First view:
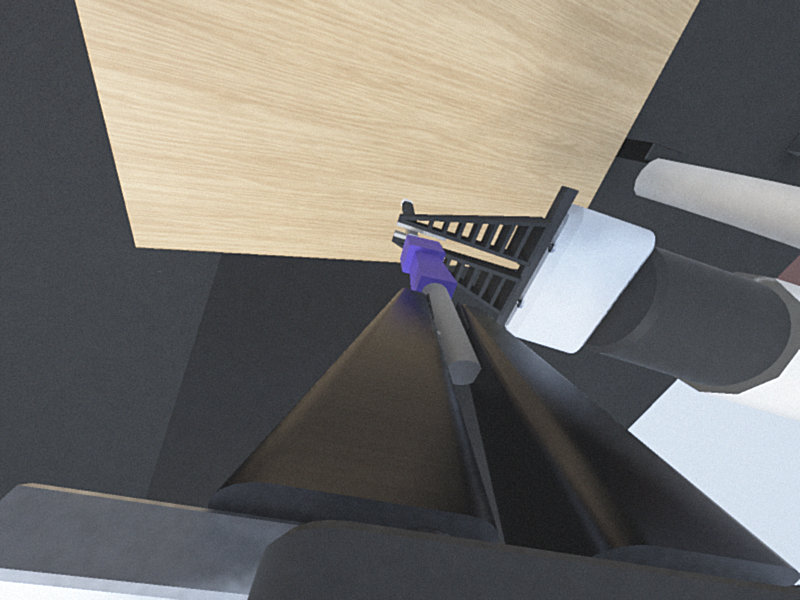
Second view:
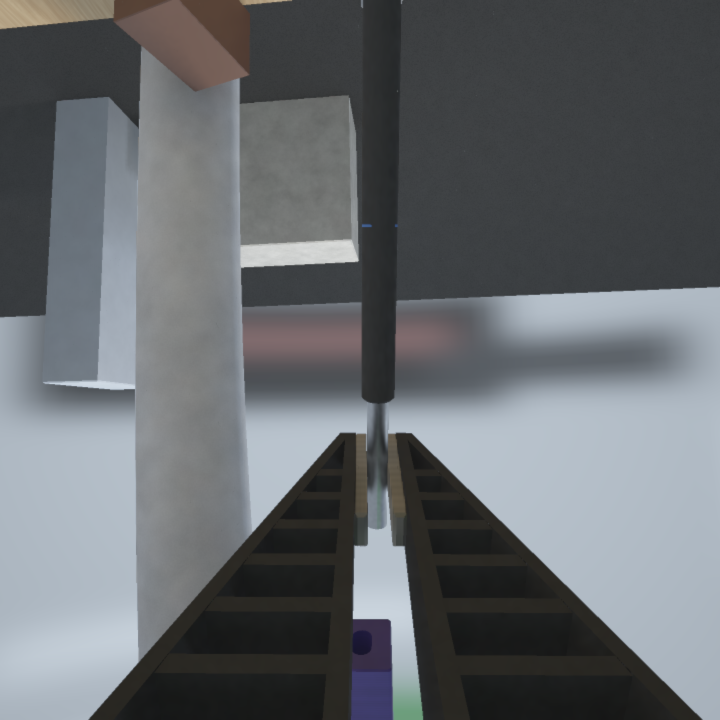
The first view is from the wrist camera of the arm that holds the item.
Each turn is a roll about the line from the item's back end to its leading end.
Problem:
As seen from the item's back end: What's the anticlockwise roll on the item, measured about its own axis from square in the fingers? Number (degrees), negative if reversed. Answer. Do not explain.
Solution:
2
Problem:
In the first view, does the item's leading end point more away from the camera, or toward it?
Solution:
Away
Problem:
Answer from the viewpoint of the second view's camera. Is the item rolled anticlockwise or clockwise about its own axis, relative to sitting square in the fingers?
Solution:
Clockwise
